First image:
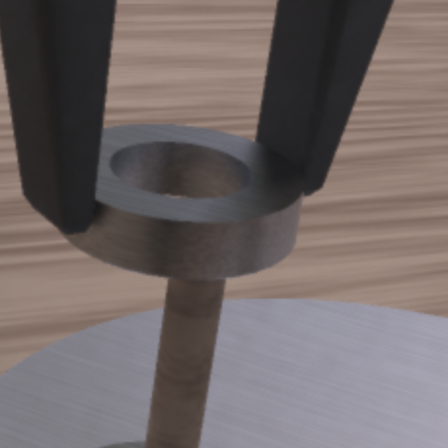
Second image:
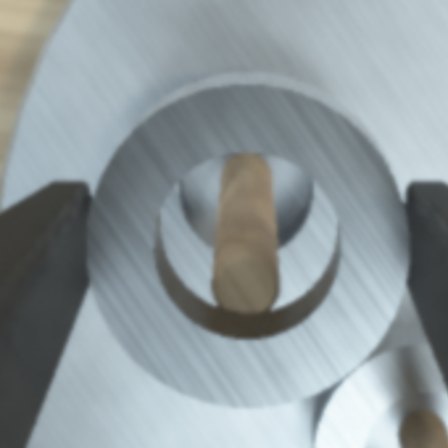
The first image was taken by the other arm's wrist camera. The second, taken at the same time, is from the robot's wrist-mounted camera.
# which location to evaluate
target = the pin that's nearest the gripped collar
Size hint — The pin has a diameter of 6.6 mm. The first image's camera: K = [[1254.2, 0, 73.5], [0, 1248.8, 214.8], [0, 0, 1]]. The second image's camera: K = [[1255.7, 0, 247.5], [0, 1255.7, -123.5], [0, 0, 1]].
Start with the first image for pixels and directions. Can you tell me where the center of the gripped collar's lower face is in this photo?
(174, 224)
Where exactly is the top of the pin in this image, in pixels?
(201, 250)
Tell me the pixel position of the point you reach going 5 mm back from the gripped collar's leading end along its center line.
(178, 185)
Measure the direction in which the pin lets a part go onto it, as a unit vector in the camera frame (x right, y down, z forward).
[-0.09, 0.91, 0.41]
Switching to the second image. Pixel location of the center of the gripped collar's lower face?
(249, 223)
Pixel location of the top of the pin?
(245, 287)
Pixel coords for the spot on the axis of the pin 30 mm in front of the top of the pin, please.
(245, 428)
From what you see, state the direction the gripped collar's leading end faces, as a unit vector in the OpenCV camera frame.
[0.02, 0.00, 1.00]
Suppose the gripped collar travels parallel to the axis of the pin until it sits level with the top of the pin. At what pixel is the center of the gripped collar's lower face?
(249, 222)
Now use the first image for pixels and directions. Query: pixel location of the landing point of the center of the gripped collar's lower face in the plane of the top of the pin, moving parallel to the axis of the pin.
(173, 227)
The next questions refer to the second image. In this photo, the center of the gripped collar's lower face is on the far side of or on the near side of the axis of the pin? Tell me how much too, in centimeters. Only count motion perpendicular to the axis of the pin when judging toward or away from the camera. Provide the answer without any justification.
Near side, 0.61 cm
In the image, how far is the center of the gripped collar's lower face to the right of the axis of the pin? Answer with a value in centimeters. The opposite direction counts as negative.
0.03
